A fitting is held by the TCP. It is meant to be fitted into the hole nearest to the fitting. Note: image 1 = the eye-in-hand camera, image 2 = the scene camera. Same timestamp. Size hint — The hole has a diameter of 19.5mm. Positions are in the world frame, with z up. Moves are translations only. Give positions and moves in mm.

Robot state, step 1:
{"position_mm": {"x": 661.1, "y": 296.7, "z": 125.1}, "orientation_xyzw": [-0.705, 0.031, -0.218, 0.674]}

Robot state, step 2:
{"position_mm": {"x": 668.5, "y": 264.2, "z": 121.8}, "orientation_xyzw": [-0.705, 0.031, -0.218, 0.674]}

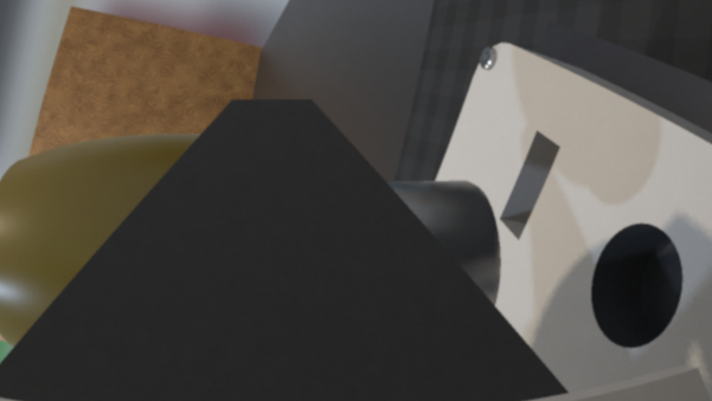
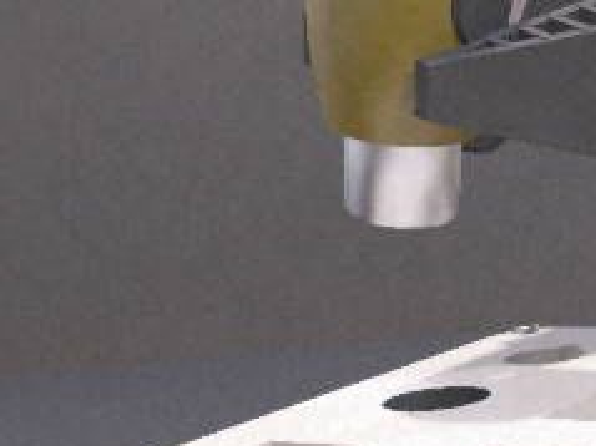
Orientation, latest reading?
[-0.705, 0.031, -0.218, 0.674]
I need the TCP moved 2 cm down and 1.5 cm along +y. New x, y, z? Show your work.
Now at {"x": 668.5, "y": 264.2, "z": 121.8}
Move by {"x": 0.0, "y": 15.0, "z": -20.0}
x: 668.5 + 0.0 = 668.5
y: 264.2 + 15.0 = 279.2
z: 121.8 - 20.0 = 101.8
=> {"x": 668.5, "y": 279.2, "z": 101.8}
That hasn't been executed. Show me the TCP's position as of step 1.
{"x": 661.1, "y": 296.7, "z": 125.1}
